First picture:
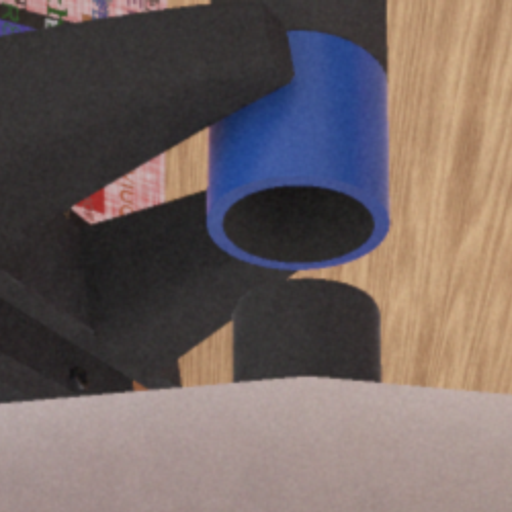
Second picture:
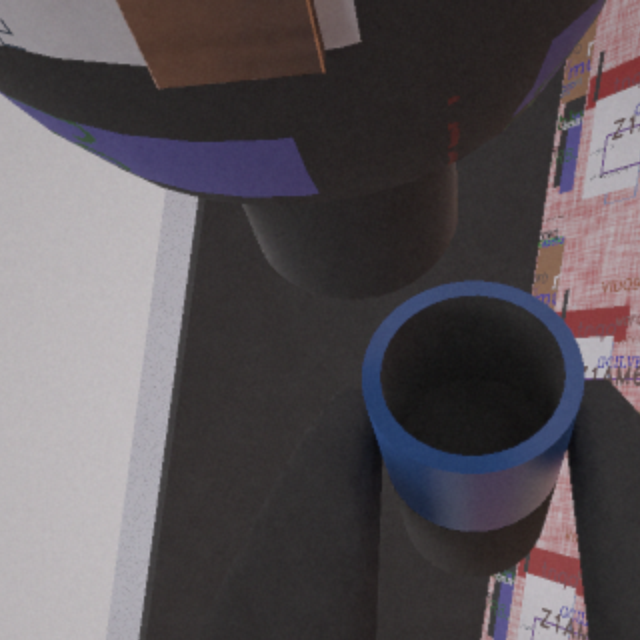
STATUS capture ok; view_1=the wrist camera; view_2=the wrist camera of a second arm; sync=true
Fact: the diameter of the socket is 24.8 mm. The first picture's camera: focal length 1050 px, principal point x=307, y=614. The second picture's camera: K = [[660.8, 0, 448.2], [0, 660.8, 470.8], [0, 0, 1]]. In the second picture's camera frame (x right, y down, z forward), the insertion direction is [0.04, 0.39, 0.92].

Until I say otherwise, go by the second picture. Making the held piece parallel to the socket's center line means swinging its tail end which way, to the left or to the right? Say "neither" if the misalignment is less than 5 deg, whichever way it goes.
neither
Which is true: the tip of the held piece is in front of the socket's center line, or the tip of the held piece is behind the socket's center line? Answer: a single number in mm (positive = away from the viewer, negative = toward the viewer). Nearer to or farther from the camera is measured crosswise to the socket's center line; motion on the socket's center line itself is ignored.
8.0
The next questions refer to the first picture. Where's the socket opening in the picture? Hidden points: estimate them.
x=298, y=226
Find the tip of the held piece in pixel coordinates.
x=306, y=310
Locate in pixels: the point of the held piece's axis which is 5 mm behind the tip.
x=306, y=342
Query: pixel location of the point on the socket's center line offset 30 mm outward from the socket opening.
x=298, y=403
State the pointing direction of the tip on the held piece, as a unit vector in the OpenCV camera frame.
[0.00, -0.99, 0.15]
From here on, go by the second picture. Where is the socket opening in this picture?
x=472, y=371
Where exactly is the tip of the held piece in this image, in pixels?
x=359, y=222
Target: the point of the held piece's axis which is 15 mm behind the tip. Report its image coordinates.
x=331, y=98
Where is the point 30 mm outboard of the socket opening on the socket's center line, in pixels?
x=469, y=199
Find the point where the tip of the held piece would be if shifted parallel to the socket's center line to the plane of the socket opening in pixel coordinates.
x=383, y=332
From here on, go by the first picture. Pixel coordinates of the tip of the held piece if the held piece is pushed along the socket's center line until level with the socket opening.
x=306, y=180
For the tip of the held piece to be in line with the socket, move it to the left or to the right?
Left
